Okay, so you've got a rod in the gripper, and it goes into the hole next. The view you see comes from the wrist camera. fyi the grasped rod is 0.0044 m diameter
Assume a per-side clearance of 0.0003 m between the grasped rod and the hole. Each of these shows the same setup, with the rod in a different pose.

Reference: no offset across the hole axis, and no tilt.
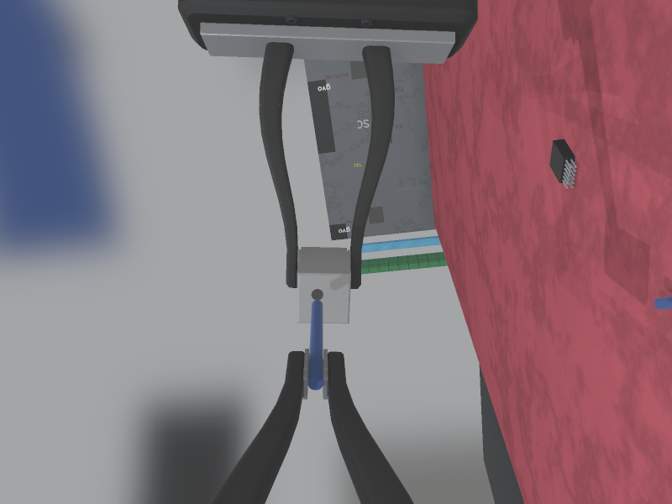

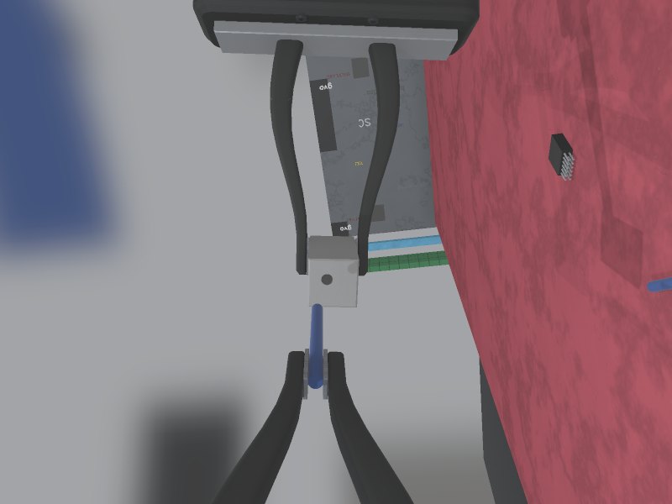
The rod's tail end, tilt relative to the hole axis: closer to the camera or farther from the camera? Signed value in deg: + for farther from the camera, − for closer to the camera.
-2
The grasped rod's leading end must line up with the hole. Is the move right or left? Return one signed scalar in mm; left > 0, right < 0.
-4
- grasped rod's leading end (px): (317,308)
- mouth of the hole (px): (327,279)
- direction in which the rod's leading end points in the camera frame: [-0.03, -0.25, 0.97]

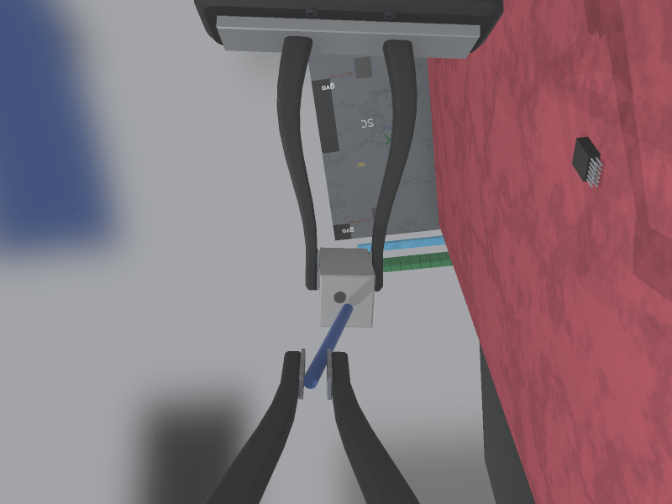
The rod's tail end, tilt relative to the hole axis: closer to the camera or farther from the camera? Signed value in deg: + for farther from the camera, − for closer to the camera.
-3
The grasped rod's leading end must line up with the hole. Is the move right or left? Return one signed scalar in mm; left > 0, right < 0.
2
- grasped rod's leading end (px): (347,308)
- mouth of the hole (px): (340,297)
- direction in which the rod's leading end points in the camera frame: [0.21, -0.26, 0.94]
